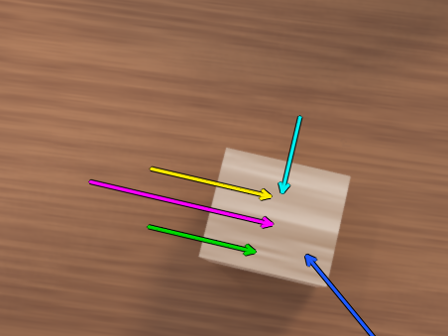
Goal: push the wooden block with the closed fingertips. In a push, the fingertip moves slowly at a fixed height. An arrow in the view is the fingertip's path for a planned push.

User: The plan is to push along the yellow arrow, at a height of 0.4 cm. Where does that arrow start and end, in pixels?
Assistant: From (151, 168) to (269, 196)

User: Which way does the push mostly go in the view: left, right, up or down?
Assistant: right

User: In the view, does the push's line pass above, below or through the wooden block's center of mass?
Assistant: Above it

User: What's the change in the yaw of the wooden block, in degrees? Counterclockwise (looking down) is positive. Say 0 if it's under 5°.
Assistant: -36
